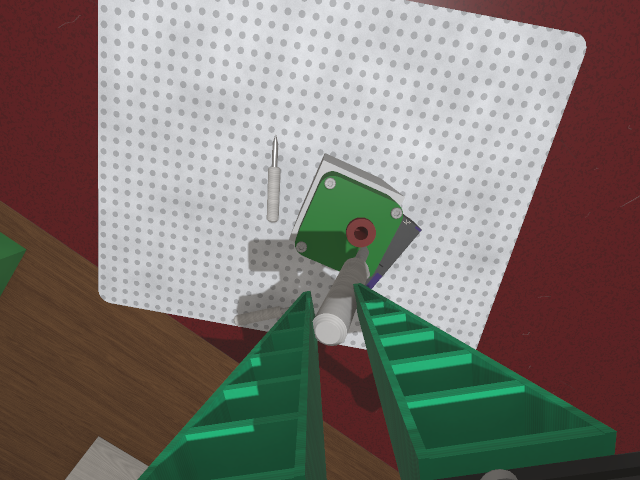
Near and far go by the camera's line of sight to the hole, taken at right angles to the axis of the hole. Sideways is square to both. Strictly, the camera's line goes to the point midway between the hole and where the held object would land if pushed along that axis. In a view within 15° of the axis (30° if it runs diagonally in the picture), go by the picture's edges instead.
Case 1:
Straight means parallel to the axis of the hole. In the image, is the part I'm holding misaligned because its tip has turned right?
Yes
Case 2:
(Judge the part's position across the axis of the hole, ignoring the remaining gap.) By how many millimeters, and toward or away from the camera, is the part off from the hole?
2.3 mm away from the camera.
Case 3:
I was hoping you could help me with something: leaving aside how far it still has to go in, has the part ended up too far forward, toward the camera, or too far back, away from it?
back
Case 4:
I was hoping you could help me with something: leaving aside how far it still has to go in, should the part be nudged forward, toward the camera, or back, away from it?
forward
